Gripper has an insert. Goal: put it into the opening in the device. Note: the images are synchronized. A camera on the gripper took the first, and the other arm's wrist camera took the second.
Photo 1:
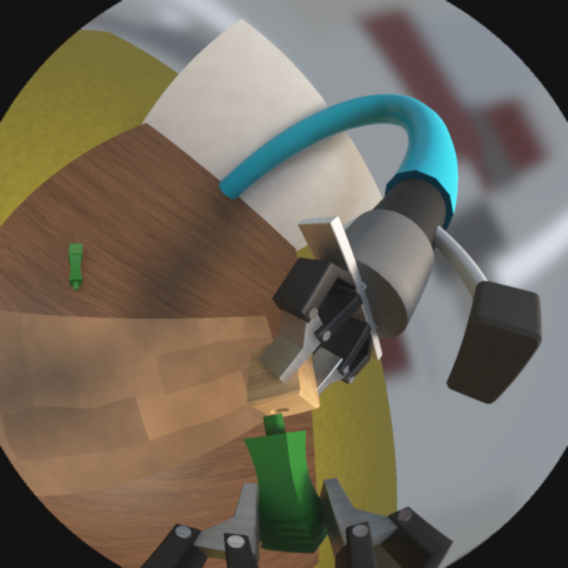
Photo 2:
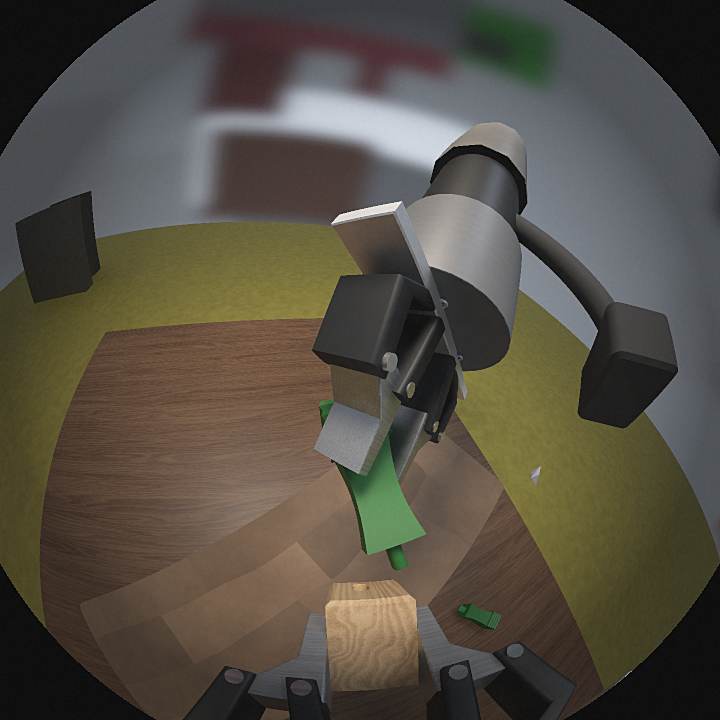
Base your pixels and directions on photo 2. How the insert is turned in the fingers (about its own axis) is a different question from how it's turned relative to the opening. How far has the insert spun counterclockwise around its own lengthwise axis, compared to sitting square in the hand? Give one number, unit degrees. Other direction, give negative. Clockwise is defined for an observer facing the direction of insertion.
+30
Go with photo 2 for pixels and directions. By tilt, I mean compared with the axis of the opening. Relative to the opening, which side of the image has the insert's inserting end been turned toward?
Right
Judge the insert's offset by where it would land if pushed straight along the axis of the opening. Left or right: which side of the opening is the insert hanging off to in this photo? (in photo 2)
right
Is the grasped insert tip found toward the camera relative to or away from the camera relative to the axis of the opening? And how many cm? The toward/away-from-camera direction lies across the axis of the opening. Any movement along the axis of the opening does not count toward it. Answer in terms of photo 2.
toward, 0.2 cm
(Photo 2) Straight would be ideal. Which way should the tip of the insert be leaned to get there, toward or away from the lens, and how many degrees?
Toward the lens, 2°
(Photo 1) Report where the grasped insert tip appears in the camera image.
[272, 415]
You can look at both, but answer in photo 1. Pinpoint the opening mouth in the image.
[279, 411]
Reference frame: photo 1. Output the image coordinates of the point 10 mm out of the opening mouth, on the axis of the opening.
[280, 429]
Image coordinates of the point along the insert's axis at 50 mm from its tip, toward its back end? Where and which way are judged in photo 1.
[294, 522]
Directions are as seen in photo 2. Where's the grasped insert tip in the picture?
[400, 567]
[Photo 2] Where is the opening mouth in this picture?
[360, 587]
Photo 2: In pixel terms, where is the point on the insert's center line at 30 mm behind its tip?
[371, 485]
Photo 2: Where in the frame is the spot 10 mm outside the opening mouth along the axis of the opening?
[358, 560]
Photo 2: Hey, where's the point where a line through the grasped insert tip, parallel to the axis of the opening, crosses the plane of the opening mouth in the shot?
[401, 585]
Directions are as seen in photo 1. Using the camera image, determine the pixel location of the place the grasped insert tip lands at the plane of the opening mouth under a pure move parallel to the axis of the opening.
[272, 401]
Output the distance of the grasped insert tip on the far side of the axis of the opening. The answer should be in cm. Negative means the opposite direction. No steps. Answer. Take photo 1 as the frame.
-1.3
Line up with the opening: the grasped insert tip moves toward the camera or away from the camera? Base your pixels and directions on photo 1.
away
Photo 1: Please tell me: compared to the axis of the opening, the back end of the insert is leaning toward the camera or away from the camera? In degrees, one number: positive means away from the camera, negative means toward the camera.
+13
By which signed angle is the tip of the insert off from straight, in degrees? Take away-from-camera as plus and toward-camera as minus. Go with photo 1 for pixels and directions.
-13°
